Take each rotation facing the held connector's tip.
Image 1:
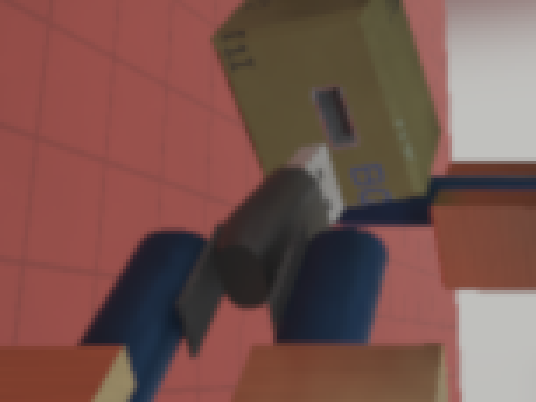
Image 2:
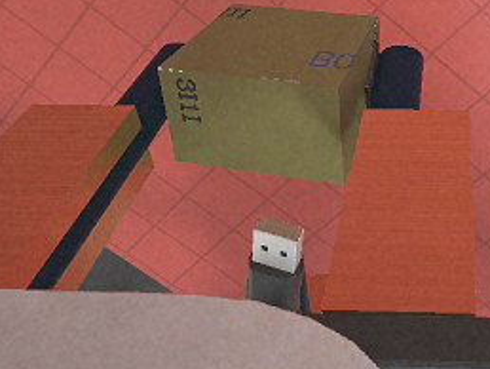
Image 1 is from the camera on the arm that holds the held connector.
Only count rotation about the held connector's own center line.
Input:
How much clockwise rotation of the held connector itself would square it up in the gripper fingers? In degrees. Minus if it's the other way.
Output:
-11

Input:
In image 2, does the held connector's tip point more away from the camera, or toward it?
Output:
Toward
